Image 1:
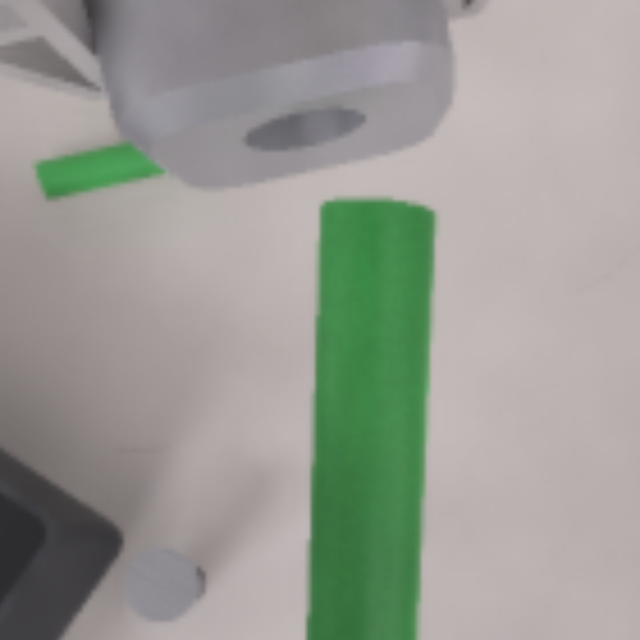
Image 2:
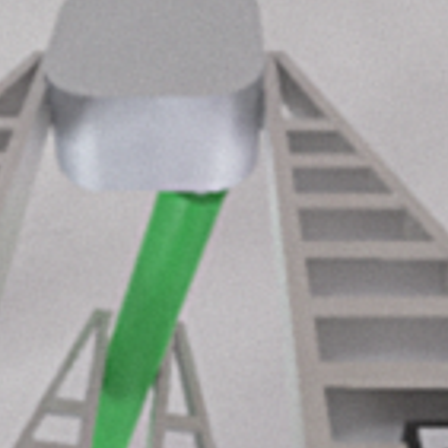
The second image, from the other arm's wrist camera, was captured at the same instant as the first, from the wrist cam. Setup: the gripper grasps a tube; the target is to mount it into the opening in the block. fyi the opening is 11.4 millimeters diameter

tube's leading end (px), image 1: (378, 211)
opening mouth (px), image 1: (304, 130)
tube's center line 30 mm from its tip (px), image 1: (366, 526)
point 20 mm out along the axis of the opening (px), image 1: (353, 346)
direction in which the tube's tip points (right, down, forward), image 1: [0.05, -0.99, -0.11]
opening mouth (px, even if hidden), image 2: (164, 147)
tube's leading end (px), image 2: (197, 177)
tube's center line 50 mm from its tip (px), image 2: (132, 358)
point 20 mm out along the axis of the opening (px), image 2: (168, 232)
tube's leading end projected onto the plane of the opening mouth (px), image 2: (196, 140)
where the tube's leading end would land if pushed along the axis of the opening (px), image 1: (358, 122)
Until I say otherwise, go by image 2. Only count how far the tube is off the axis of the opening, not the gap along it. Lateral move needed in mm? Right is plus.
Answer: -5.1 mm
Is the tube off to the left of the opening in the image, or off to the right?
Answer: It's off to the right.
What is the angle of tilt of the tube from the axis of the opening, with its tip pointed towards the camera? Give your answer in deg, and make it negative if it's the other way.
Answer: -1
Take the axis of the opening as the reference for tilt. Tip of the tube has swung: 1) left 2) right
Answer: 2
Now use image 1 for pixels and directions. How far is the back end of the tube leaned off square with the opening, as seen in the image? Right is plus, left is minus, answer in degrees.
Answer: -15°
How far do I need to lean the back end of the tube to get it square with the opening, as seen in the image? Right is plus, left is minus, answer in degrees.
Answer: 15°
